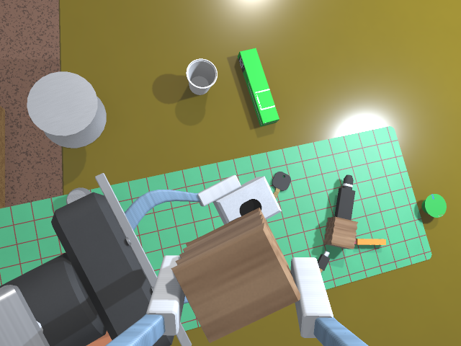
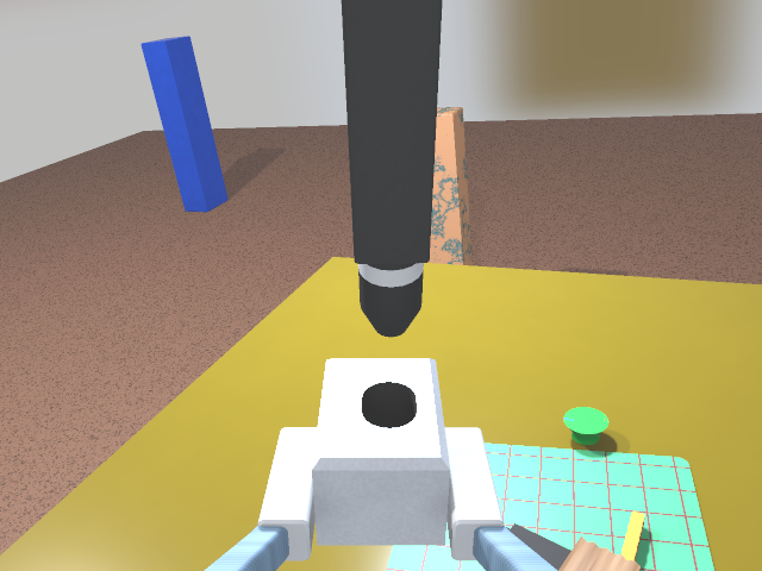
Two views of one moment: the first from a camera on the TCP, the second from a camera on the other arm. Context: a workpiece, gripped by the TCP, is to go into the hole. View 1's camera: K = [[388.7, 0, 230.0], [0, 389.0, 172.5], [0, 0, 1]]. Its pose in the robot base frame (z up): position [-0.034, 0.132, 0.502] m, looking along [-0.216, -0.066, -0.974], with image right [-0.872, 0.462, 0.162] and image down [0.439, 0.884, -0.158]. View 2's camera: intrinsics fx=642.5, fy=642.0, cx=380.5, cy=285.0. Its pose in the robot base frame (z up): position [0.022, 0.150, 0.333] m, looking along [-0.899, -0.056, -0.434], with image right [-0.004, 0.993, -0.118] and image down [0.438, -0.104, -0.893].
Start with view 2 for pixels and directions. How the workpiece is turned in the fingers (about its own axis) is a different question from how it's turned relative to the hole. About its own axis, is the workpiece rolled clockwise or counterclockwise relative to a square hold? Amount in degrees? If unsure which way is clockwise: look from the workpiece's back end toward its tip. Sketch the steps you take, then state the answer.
Across its tip, its midline runs from (374, 320) to (407, 320)
Square in the fingers, that would run from (375, 315) to (405, 325)
So it's rolled about 27° counterclockwise
So: Counterclockwise, 27 degrees
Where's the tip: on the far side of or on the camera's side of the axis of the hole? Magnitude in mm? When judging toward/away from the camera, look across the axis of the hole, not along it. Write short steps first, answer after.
View 2: tip at (390, 320), hole at (389, 403)
View 1: tip at (238, 225), hole at (250, 209)
Let g be the gap along the axis, d the offset away from view 2's camera, and s the offset to the right in view 2
s ≈ 0.2 mm
In view 2 it looks 13.9 mm out along the axis: 0.78 g + 0.62 d = 13.9
In view 1 it looks 10.6 mm across the axis (down is positive): -0.63 d + 0.77 s = 10.6
Solving: g = 31.0 mm, d = -16.6 mm
So: Camera's side, 16.6 mm
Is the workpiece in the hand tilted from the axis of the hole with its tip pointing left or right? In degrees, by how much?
0 degrees
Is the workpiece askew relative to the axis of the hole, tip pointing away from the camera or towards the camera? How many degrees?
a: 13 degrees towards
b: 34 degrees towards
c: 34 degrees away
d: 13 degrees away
d
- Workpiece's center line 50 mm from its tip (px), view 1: (237, 246)
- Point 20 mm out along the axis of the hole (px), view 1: (258, 210)
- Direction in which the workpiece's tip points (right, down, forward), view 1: [0.03, -0.06, 1.00]
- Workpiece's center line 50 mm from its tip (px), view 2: (390, 17)
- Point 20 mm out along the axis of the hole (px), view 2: (389, 324)
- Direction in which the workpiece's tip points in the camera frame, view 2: [0.01, 0.75, 0.66]
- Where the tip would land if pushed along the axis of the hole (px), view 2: (389, 458)
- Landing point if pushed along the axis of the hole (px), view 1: (228, 220)
